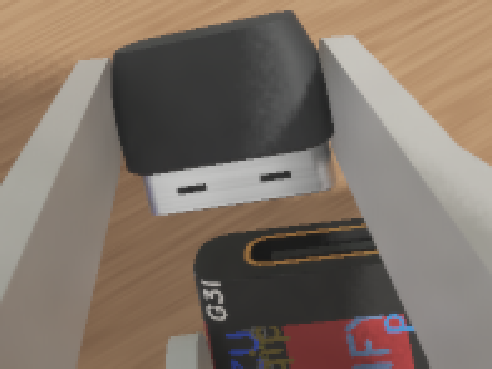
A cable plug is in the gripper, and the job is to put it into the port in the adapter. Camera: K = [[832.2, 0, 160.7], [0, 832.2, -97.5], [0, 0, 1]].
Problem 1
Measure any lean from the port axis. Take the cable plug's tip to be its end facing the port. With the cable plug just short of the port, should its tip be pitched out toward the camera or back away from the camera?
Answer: Back away from the camera
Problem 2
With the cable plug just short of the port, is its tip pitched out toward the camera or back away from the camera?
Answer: Out toward the camera
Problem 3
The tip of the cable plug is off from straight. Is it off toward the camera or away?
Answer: toward
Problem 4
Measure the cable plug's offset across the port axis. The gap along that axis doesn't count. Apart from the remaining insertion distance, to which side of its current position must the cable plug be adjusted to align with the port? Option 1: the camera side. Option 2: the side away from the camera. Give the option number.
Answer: 2
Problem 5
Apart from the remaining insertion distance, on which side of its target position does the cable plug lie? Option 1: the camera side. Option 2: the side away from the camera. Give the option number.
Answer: 1
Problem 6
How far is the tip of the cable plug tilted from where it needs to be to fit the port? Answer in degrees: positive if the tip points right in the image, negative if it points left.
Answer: +2°
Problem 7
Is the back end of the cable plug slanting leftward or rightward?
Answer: It slants leftward.
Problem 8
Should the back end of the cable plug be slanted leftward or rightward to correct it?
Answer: It should be slanted rightward.
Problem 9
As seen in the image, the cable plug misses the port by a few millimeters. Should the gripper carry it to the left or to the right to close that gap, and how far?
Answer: To the right, 13.1 mm
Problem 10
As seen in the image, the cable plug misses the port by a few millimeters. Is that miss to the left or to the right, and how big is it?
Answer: To the left, 13.1 mm
